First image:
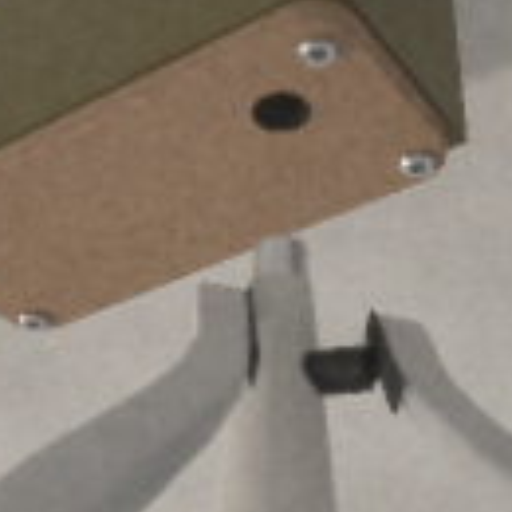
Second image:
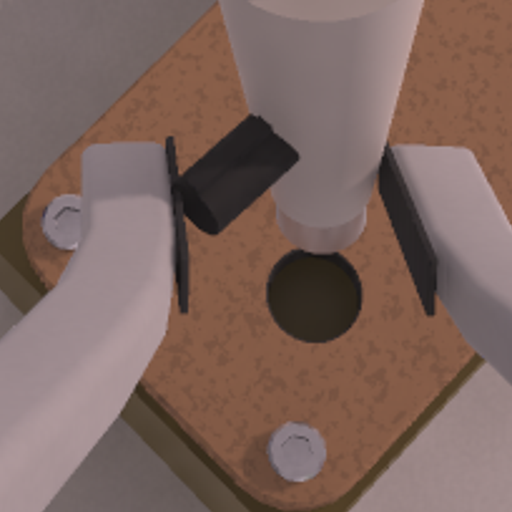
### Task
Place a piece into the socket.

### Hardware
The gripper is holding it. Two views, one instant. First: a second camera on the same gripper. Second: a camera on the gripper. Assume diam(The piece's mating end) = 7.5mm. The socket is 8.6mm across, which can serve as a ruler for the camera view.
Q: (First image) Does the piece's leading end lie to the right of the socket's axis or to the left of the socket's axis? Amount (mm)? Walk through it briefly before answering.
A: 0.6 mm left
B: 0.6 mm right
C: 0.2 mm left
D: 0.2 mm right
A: Leading end at (281, 245), socket at (281, 112)
Gap along the axis ≈ 22.9 mm
Pushed straight in, it lands at (277, 122)
Its miss has a component of 4.2 px to the left
Scale that way ≈ 6.68 px/mm
Offset = 4.2 / 6.68 = 0.6 mm
=> A
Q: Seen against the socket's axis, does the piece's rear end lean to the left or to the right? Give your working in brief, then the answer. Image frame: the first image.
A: Leading end at (281, 245)
30 mm back along its center line: (276, 469)
If it were straight, that would be at (288, 445)
The difference has a component of 13.7 px to the left
At about 8.09 px/mm, that's 13.7 / 8.09 = 1.7 mm
Its rear end leans asin(1.7 / 30) = 3° that way, so its leading end points to the right
=> left
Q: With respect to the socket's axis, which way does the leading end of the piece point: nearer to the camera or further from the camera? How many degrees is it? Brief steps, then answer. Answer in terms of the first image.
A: If it were straight, the piece would be seen about 53° from end-on
It's seen about 71° from end-on
Its rear end leans 71 - 53 = 18° further from the camera, so its leading end points nearer to the camera
=> nearer, 18°
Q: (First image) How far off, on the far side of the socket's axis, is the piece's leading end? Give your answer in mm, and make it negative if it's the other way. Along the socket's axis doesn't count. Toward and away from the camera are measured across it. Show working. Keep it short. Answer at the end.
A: Leading end at (281, 245), socket at (281, 112)
Gap along the axis ≈ 22.9 mm
Pushed straight in, it lands at (277, 122)
Its miss has a component of 10.3 px further from the camera
Scale that way ≈ 4.53 px/mm
Offset = 10.3 / 4.53 = 2.3 mm
=> 2.3
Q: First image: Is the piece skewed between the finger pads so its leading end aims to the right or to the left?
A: left
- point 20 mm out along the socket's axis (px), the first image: (285, 218)
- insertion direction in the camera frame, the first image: [0.02, -0.73, 0.68]
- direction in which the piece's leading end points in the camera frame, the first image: [0.05, -0.91, 0.42]
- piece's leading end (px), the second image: (321, 215)
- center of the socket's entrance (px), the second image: (314, 294)
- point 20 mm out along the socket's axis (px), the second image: (320, 251)
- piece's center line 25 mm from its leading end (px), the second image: (320, 40)
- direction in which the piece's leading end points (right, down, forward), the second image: [0.09, 0.66, 0.75]
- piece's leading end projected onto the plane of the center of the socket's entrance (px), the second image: (314, 268)
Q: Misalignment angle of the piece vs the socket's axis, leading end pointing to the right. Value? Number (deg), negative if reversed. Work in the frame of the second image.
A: 1
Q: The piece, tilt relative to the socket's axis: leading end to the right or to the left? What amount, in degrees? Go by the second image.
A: right, 1°
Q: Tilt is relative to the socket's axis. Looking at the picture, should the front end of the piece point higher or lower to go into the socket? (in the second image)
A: higher
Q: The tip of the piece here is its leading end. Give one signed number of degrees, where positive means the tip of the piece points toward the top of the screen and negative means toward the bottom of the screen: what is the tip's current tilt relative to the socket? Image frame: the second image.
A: -18
